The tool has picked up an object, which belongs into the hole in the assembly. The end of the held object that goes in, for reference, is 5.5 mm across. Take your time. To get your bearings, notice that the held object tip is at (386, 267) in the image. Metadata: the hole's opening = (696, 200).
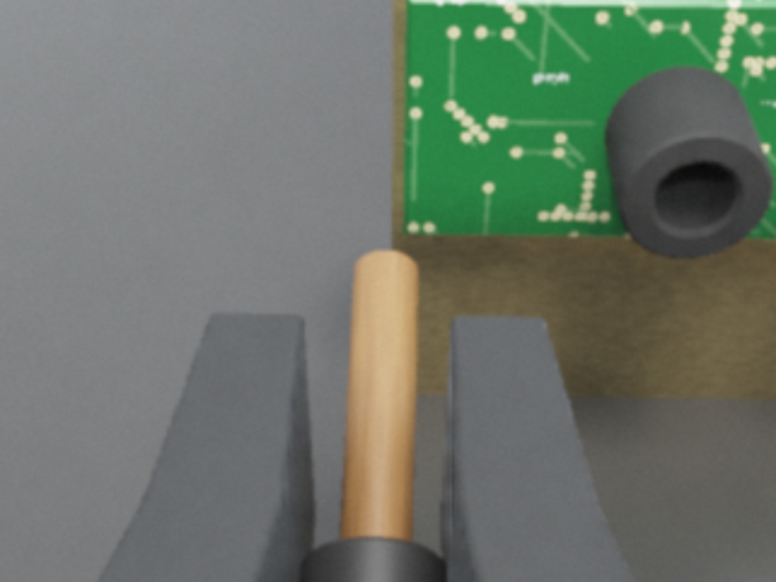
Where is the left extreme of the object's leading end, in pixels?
(355, 270)

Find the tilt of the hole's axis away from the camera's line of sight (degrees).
36

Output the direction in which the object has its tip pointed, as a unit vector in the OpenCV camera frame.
[0.02, -0.85, 0.52]

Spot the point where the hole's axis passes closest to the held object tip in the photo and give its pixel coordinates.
(716, 267)

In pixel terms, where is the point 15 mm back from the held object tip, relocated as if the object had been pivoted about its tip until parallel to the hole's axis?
(382, 386)

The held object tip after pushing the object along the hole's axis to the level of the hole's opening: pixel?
(388, 200)

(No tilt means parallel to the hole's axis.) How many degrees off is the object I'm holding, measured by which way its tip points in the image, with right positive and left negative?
4°

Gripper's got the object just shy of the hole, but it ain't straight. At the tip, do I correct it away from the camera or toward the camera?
Away
